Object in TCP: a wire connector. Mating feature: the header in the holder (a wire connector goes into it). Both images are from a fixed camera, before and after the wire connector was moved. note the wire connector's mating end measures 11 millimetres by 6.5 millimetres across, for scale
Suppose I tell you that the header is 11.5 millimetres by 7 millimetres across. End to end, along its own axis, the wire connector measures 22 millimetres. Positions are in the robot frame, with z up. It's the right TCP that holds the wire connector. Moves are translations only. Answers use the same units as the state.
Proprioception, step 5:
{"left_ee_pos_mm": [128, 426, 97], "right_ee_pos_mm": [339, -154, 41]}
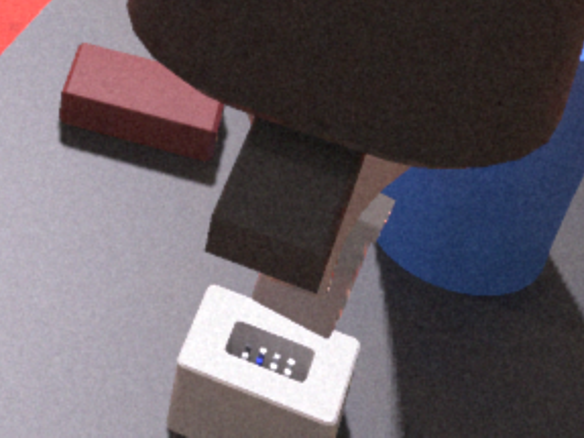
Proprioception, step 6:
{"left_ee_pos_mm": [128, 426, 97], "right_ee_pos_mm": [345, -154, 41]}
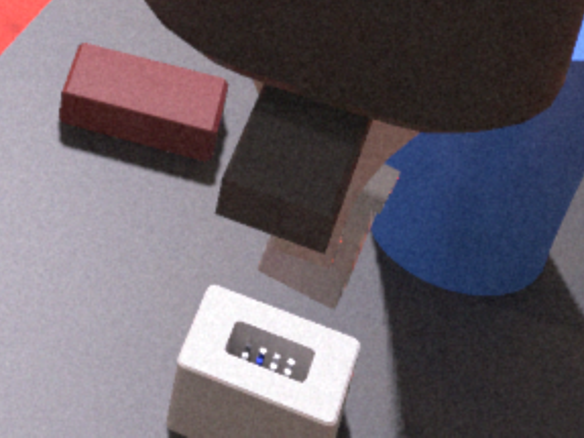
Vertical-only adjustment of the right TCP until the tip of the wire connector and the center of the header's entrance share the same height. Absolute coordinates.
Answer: [345, -154, 25]
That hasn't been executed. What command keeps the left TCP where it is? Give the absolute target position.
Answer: [128, 426, 97]
